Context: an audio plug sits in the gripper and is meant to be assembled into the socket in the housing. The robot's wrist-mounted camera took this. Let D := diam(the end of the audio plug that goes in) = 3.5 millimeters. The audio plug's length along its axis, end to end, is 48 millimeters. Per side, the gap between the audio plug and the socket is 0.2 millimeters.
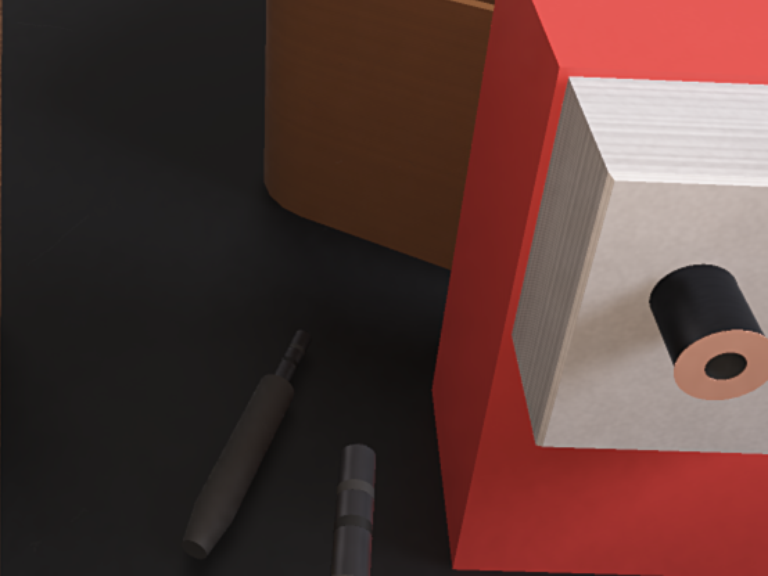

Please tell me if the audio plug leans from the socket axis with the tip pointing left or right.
right

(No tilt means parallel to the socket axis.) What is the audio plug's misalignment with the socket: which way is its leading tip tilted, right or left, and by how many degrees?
Right, 5 degrees

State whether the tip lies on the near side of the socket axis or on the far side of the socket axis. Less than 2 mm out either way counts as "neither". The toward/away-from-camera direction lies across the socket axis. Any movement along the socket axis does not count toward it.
far side

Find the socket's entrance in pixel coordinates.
(725,366)

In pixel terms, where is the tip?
(358,450)

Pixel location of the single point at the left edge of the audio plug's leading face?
(346,451)

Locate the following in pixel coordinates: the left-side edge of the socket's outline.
(704,369)

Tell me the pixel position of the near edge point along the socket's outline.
(724,352)

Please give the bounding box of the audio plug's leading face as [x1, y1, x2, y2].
[346, 443, 370, 458]

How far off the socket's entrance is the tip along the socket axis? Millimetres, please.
0 mm

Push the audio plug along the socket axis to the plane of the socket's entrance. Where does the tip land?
(358,448)
